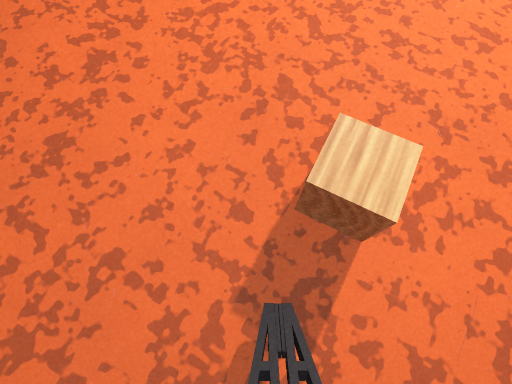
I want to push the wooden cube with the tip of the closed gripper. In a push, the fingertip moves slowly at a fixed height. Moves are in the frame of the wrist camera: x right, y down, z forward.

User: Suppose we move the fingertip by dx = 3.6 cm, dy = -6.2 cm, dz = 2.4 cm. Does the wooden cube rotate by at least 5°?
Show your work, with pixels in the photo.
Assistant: The push goes from [277, 306] to [339, 174].
In the photo, it goes mostly up.
The center of mass is at [351, 181]. Projected to the push's height, it's at [346, 187].
The push's line passes left of the center of mass.
Pushing up, left of the center of mass, turns it clockwise.
Answer: Yes.

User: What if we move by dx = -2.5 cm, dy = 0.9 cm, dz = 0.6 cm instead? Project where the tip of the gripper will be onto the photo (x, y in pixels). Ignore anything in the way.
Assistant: [225, 320]

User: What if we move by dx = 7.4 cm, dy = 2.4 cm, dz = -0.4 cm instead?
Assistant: [445, 363]

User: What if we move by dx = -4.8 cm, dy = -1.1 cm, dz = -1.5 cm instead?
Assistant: [162, 296]
